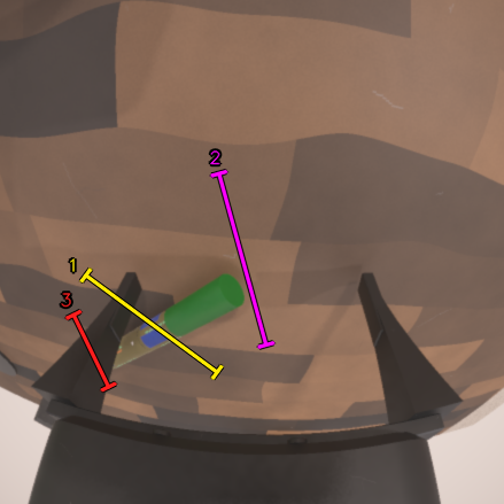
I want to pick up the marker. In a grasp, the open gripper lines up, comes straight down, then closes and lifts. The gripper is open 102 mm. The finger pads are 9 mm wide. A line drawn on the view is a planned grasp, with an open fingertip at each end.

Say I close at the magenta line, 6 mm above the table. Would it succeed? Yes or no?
No
